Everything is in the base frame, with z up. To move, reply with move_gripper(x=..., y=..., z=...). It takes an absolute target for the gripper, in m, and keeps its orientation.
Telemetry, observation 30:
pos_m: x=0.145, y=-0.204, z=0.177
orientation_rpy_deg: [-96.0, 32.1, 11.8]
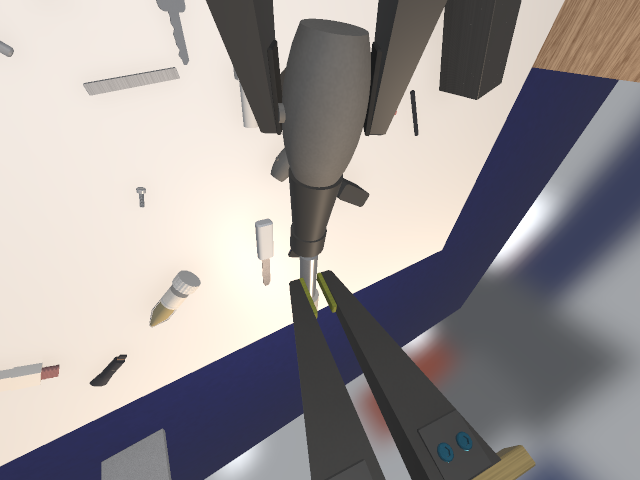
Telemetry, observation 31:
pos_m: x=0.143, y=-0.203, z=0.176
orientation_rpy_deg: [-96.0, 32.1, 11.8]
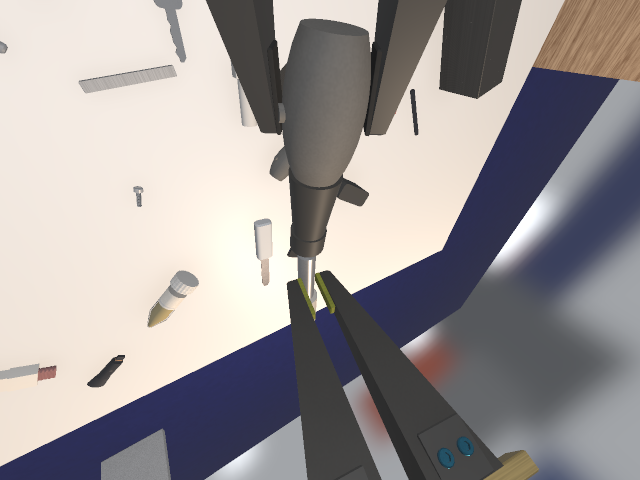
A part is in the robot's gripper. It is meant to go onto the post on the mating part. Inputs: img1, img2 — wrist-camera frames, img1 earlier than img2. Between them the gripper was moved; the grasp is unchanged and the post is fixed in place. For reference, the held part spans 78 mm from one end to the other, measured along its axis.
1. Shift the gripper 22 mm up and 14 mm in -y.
move_gripper(x=0.143, y=-0.217, z=0.198)
